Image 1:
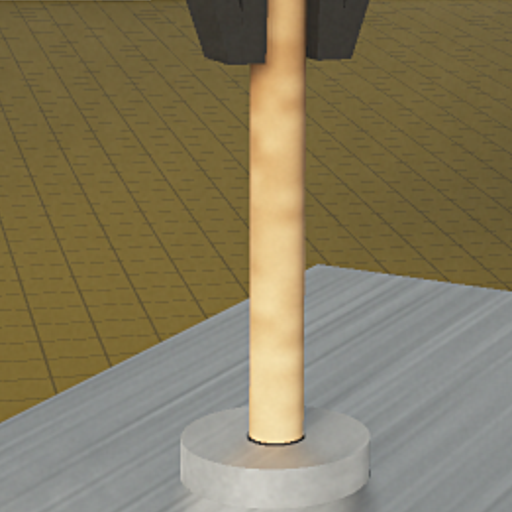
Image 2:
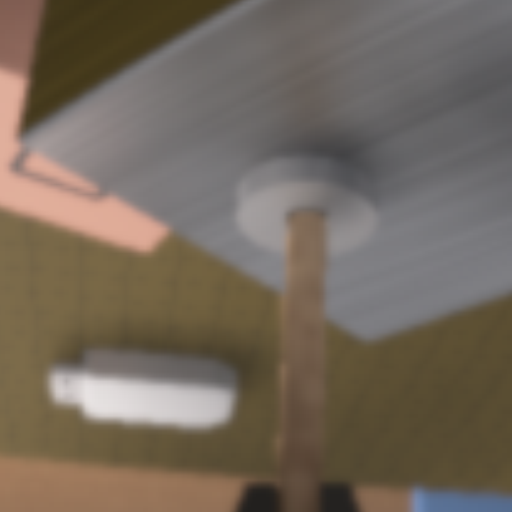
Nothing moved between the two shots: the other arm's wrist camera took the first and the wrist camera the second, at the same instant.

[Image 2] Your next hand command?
It's lined up and straight, so push it straight in.
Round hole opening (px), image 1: (276, 435)
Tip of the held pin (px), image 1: (276, 433)
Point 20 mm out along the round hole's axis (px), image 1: (278, 188)
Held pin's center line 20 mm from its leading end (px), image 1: (277, 186)
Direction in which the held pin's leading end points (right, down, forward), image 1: [-0.04, 0.97, 0.22]
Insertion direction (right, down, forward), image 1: [-0.04, 0.97, 0.23]
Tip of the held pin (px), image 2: (307, 222)
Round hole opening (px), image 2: (307, 220)
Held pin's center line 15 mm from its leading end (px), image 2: (303, 349)
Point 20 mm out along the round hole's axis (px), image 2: (302, 394)
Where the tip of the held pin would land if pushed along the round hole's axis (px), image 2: (307, 220)
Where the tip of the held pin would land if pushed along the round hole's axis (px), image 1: (276, 435)
